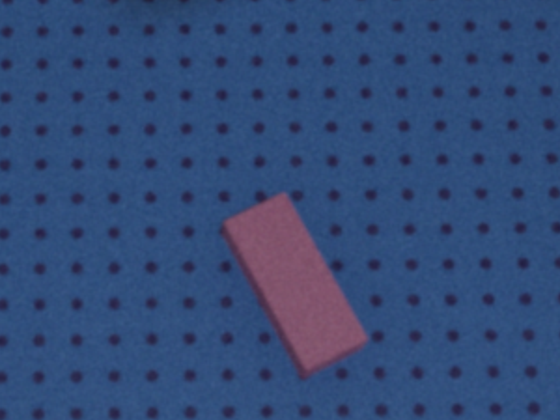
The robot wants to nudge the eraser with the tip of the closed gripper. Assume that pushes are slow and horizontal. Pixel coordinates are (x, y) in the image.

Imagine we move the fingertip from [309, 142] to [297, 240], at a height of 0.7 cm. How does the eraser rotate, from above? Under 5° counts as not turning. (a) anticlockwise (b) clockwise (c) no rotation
a
